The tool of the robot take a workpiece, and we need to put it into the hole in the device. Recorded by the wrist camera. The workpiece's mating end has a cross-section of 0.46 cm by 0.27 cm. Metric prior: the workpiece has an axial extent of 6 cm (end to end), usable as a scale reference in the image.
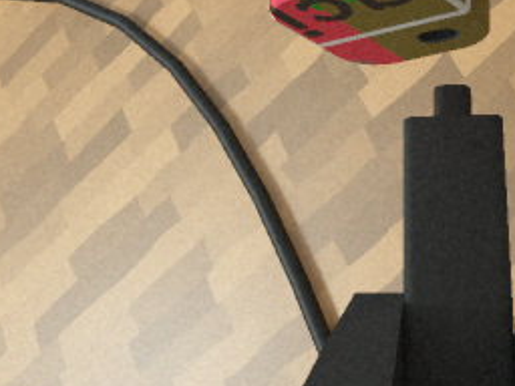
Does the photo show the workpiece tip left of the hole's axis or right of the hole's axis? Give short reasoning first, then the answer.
Leading end at x=452, y=88, hole at x=438, y=36
Gap along the axis ≈ 5.1 mm
Pushed straight in, it lands at x=451, y=50
Its miss has a component of 13.5 px right
Scale that way ≈ 8.18 px/mm
Offset = 13.5 / 8.18 = 1.7 mm
So: right

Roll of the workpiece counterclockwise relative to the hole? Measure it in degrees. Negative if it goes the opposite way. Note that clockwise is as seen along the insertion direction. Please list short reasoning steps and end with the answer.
Across its leading end, its midline runs from x=433, y=89 to x=470, y=88
Matched to the hole, that would run from x=435, y=93 to x=468, y=84
So it's rolled about 29° clockwise
So: -29

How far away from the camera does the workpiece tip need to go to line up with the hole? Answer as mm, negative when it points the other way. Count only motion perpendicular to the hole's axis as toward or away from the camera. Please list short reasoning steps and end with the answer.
Leading end at x=452, y=88, hole at x=438, y=36
Gap along the axis ≈ 5.1 mm
Pushed straight in, it lands at x=451, y=50
Its miss has a component of 13.9 px away from the camera
Scale that way ≈ 3.19 px/mm
Offset = 13.9 / 3.19 = 4.4 mm
So: -4.4

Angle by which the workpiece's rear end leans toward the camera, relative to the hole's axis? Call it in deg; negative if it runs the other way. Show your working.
Leading end at x=452, y=88
30 mm back along its center line: x=459, y=347
If it were straight, that would be at x=453, y=350
The difference has a component of 2.2 px toward the camera
At about 1.09 px/mm, that's 2.2 / 1.09 = 2.0 mm
Its rear end leans asin(2.0 / 30) = 4° that way, so its leading end points away from the camera
So: 4
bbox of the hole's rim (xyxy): [419, 29, 458, 42]
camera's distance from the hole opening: 12.0 cm
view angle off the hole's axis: 67°
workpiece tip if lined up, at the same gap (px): x=438, y=76
